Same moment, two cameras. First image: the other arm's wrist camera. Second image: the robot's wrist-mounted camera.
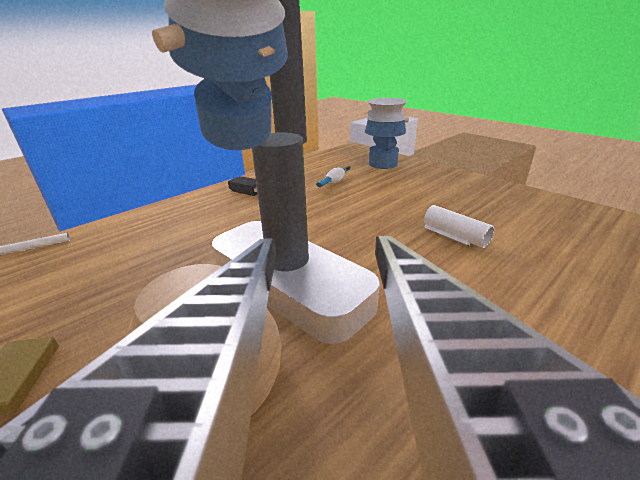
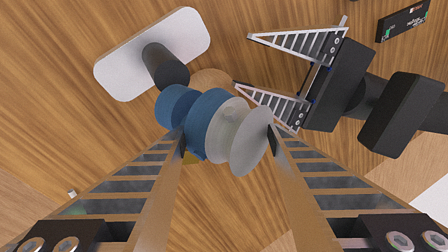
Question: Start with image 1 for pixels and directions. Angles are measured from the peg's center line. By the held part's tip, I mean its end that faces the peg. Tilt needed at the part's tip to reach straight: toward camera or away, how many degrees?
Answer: Toward, 25°
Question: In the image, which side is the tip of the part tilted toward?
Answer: Left
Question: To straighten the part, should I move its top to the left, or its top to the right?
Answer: Top to the left
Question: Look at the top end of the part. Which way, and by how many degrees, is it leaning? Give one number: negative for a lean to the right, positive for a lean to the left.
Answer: -4°
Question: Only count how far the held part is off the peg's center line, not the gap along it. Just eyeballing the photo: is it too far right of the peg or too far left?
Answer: It's too far left.
